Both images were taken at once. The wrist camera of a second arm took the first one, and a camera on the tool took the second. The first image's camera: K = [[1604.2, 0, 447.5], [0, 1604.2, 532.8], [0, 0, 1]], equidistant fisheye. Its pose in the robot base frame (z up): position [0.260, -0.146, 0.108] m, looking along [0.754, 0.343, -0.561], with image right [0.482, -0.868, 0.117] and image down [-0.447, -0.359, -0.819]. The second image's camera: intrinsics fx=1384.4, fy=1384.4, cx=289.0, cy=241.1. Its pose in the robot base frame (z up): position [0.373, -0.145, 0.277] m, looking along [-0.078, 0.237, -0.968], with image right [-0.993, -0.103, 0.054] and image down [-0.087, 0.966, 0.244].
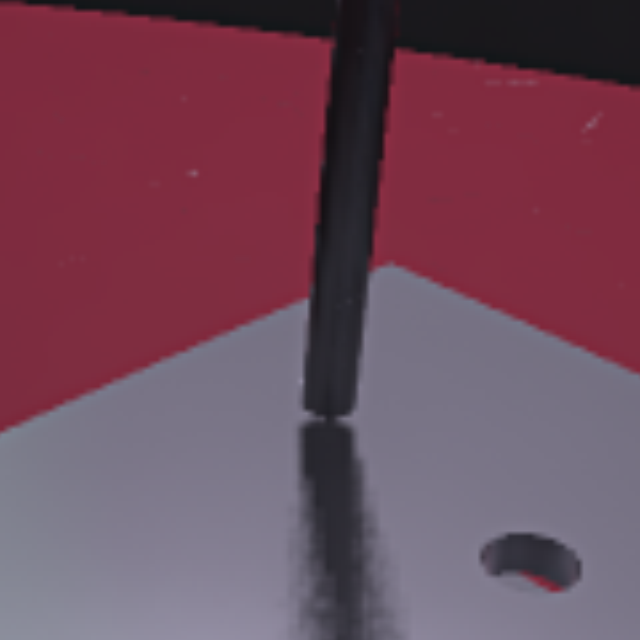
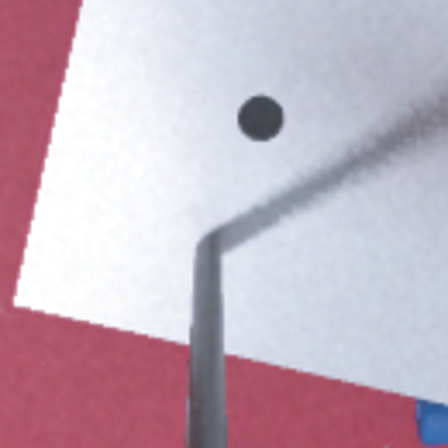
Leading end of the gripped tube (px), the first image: (328, 403)
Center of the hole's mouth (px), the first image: (531, 562)
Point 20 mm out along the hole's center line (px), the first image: (570, 345)
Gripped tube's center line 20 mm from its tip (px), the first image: (348, 196)
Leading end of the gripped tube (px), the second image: (208, 251)
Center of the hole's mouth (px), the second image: (260, 118)
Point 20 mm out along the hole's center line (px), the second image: (265, 138)
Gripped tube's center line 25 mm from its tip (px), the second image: (207, 290)
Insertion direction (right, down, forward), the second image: [-0.05, -0.24, 0.97]
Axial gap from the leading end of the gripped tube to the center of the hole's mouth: 2.4 mm
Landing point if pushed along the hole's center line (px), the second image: (208, 248)
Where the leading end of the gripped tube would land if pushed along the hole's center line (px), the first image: (326, 426)
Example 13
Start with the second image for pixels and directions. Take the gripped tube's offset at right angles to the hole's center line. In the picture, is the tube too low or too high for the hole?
It's too low in the picture.
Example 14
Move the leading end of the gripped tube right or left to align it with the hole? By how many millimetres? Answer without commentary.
Right, 9.7 mm
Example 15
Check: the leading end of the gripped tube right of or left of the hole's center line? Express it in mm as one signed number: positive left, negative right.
9.7
